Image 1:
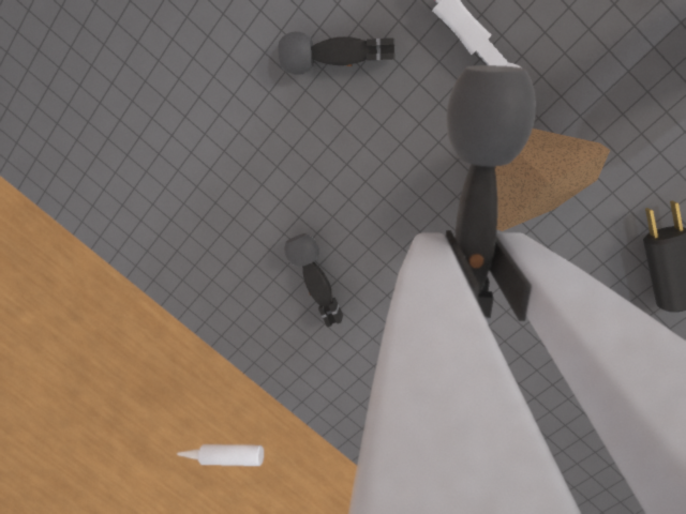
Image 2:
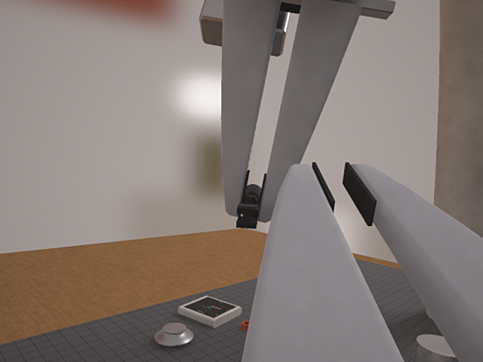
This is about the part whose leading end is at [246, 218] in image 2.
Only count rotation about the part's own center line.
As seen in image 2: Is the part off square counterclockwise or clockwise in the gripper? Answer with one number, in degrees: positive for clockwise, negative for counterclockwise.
-8.1
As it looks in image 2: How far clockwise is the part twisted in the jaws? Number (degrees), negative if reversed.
-8.1
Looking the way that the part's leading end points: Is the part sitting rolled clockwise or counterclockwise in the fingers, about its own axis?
clockwise
